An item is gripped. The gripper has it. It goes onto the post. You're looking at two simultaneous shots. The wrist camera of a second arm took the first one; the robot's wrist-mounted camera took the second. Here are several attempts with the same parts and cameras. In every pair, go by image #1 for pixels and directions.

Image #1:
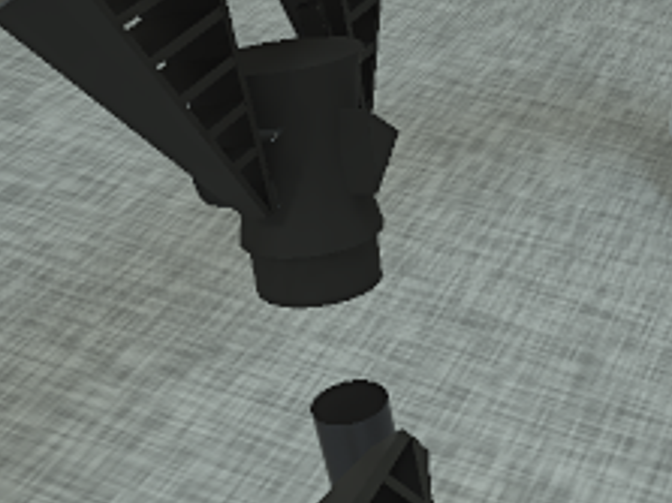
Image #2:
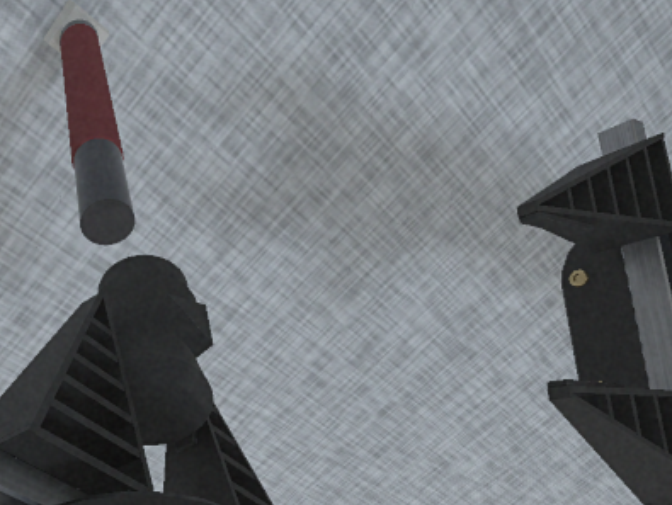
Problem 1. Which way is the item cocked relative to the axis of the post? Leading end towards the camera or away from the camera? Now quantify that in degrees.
6.5 degrees towards
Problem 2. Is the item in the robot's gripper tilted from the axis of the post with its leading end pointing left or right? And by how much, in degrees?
4.4 degrees left
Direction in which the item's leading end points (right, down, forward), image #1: [0.12, 0.84, 0.53]

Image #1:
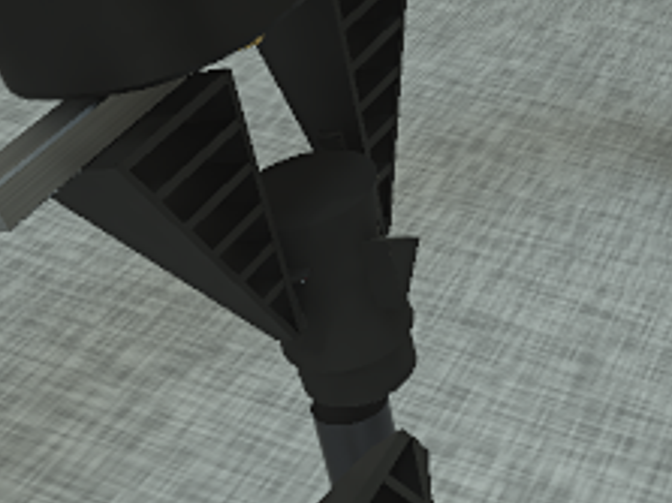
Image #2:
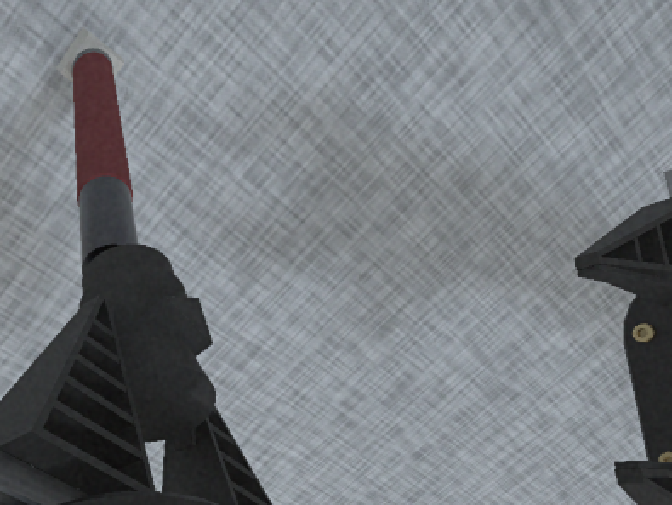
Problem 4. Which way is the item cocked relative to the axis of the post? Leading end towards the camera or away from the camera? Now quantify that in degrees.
4.3 degrees away
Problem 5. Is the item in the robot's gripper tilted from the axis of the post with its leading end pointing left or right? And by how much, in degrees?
3.4 degrees right
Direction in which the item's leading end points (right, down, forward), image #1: [0.22, 0.70, 0.68]

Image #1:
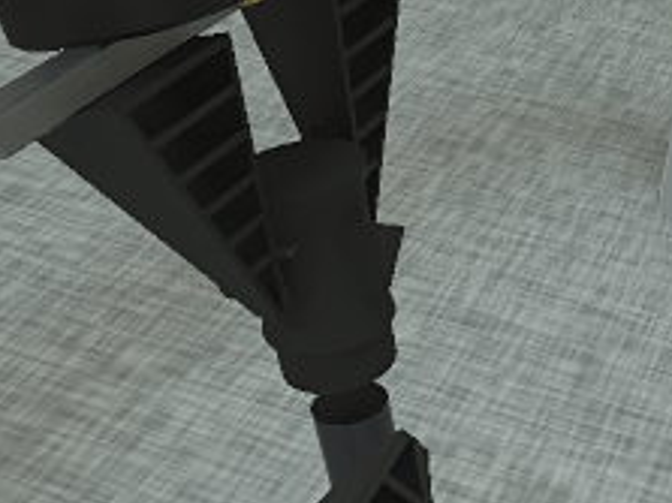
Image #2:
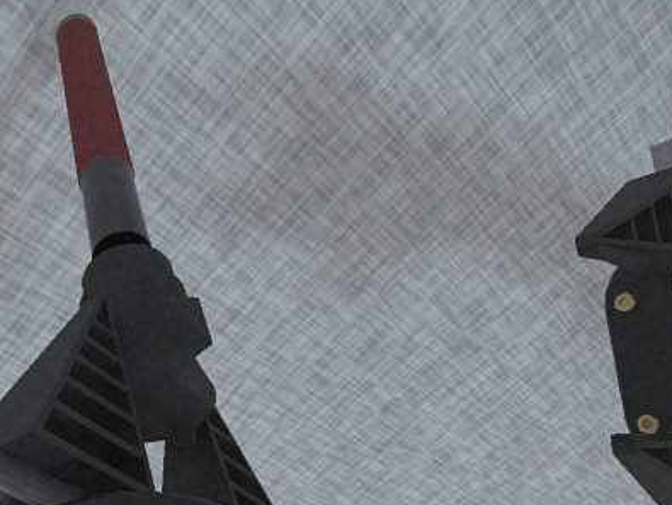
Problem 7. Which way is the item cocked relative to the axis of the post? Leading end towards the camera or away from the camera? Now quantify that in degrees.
0.0 degrees
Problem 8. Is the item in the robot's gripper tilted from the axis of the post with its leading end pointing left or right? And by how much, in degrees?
0.0 degrees
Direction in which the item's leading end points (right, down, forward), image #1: [0.18, 0.76, 0.62]

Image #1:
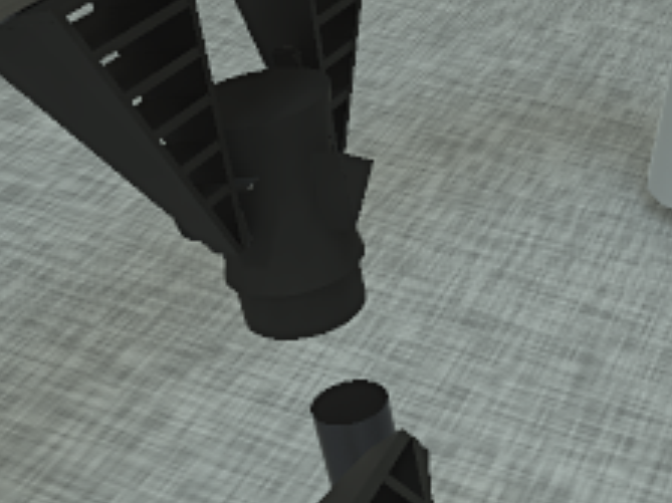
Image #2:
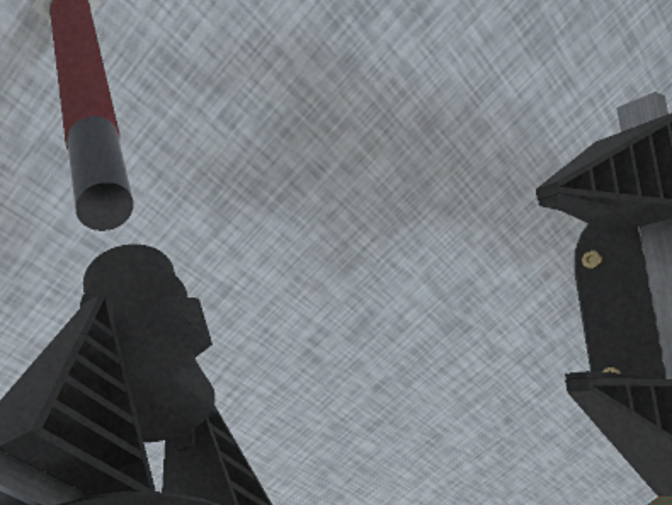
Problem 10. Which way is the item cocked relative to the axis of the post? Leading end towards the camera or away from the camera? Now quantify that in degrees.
0.3 degrees towards
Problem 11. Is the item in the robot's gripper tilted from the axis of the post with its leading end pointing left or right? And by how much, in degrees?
0.3 degrees left
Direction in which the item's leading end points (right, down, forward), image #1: [0.17, 0.77, 0.62]
